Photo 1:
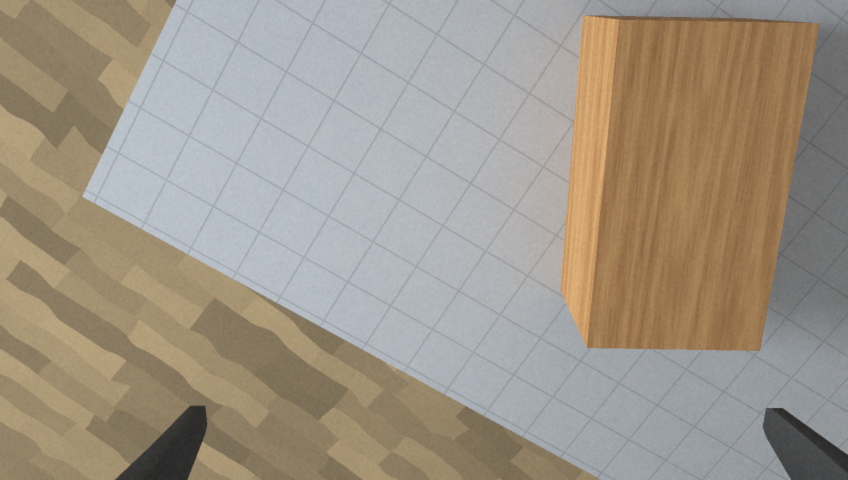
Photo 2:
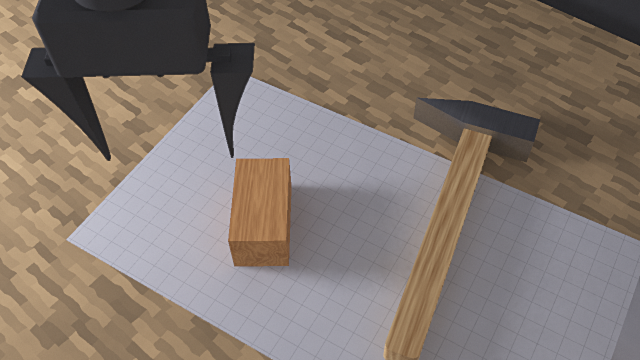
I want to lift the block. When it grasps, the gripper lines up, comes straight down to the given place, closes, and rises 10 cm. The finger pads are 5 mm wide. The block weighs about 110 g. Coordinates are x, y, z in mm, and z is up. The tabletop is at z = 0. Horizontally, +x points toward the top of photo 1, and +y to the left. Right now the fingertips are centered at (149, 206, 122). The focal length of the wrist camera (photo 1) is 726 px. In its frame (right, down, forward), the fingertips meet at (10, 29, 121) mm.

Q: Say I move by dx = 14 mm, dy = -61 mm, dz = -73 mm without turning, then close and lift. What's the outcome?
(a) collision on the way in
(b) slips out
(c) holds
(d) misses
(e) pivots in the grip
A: d

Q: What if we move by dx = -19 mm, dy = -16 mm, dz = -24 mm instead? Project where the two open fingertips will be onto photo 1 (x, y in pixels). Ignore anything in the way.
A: (325, 429) and (775, 431)

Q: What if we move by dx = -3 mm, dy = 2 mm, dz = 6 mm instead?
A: (188, 448) and (767, 451)

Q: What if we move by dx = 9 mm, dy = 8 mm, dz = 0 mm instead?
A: (151, 366) and (723, 368)

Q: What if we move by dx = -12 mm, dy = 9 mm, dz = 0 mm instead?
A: (160, 473) and (701, 476)

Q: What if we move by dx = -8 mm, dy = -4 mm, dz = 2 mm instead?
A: (231, 463) and (783, 466)

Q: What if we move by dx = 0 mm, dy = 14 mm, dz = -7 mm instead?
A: (137, 393) and (665, 395)

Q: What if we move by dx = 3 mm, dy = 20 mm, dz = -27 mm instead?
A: (143, 328) and (605, 330)
